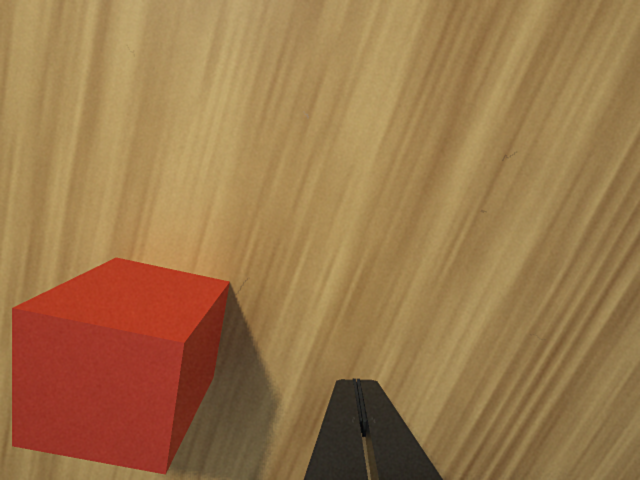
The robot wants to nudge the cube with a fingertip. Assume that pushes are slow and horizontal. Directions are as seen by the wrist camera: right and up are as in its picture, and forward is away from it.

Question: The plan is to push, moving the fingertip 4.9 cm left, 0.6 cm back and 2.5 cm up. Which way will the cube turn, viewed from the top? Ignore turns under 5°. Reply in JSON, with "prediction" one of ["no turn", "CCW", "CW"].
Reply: {"prediction": "CCW"}

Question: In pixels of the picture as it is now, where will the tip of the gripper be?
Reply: (176, 302)

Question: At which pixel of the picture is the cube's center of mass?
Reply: (137, 351)
